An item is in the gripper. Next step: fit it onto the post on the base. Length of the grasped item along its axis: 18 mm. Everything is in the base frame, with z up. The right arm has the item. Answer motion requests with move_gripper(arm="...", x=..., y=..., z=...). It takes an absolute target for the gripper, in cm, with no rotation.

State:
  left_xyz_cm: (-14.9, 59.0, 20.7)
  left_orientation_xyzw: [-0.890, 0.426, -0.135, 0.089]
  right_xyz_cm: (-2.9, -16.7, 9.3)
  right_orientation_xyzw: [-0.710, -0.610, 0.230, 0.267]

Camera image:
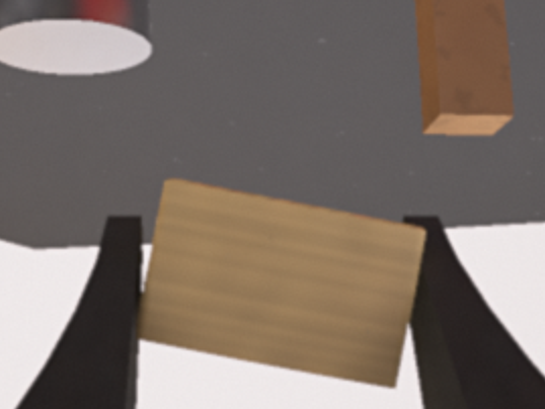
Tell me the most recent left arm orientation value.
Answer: [-0.890, 0.426, -0.135, 0.089]
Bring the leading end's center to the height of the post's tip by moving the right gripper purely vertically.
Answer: move_gripper(arm="right", x=-2.9, y=-16.7, z=8.0)
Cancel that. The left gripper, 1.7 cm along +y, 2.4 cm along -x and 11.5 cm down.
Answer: move_gripper(arm="left", x=-17.3, y=60.7, z=9.2)
